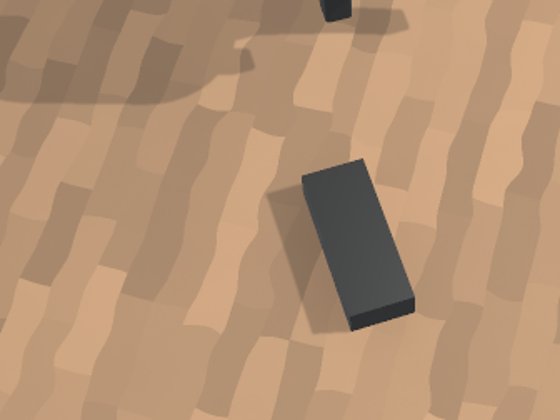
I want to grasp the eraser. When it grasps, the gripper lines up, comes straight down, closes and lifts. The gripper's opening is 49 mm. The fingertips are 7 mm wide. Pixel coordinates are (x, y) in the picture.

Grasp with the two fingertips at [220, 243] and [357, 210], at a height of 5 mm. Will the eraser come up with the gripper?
No
